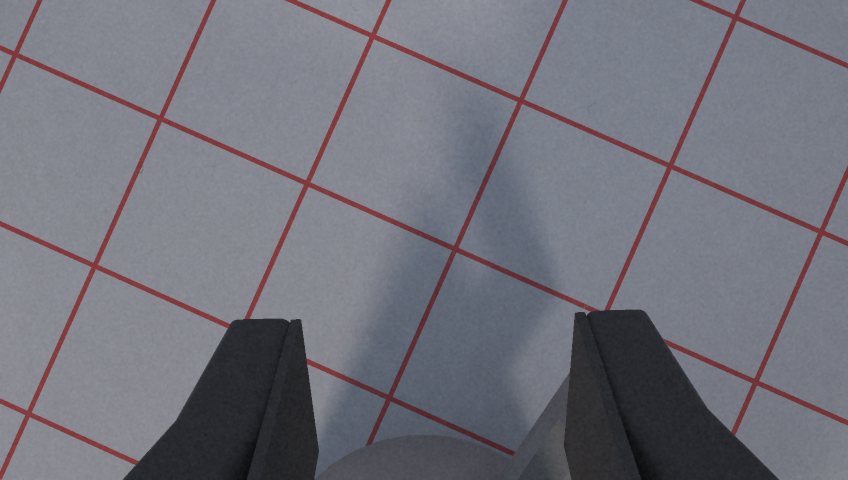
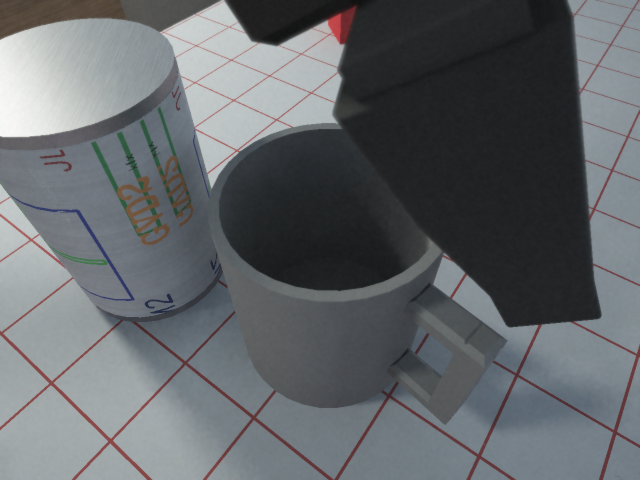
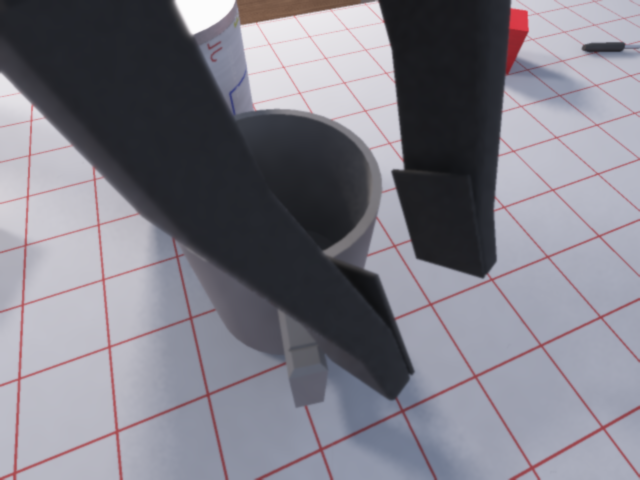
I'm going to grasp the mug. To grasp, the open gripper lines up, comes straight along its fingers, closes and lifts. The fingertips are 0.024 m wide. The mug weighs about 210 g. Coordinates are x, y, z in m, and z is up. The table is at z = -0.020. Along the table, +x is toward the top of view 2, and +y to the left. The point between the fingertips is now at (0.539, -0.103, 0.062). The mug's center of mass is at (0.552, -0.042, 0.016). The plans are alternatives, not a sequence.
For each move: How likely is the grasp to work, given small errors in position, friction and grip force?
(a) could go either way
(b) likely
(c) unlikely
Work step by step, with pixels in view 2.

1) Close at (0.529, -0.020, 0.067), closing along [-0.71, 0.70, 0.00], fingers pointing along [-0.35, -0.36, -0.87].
Open fingertips: (218, 301) and (313, 228)
Their height above the table: 0.087 m
Way in: clear.
The fingers overlap it by 0.004 m from their tips.
Width at the pads: 0.003 m
Once gripped, the pads press on it head-on.
Weight: about 210 g
Center of mass: (339, 290)
The pads can hold that.
Answer: b

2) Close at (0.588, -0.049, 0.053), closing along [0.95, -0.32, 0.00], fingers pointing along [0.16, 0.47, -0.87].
Open fingertips: (344, 191) and (368, 134)
Their height above the table: 0.073 m
Way in: clear.
The fingers overlap it by 0.020 m from their tips.
Width at the pads: 0.010 m
Once gripped, the pads press on it about 10° from head-on.
Weight: about 210 g
Center of mass: (339, 290)
The pads can hold that.
Answer: b

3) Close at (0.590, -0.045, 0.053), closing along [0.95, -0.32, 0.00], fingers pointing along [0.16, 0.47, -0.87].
Open fingertips: (331, 188) and (357, 131)
Their height above the table: 0.073 m
Way in: clear.
The fingers overlap it by 0.020 m from their tips.
Width at the pads: 0.007 m
Once gripped, the pads press on it about 15° from head-on.
Weight: about 210 g
Center of mass: (339, 290)
The pads can hold that.
Answer: b

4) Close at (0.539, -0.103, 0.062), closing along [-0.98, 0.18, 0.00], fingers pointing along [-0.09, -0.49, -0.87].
Open fingertips: (547, 293) and (533, 203)
Their height above the table: 0.082 m
Way in: clear.
Between the pads: nothing. They close 0.010 m to the side of it.
Answer: c

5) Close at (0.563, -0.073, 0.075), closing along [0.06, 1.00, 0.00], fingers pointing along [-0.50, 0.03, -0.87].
Open fingertips: (382, 158) and (496, 162)
Their height above the table: 0.095 m
Way in: clear.
Between the pads: nothing. They close 0.005 m short of it.
Answer: c
